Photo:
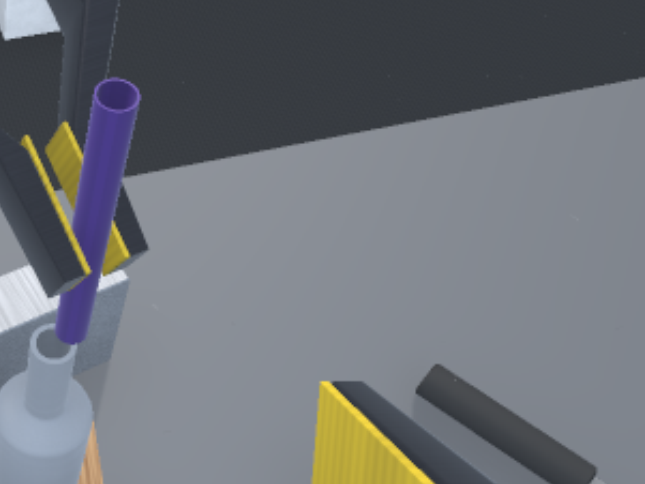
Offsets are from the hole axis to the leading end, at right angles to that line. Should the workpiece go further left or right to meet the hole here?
left
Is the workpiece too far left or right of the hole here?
right
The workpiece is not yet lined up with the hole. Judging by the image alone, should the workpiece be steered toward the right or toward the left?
Toward the left
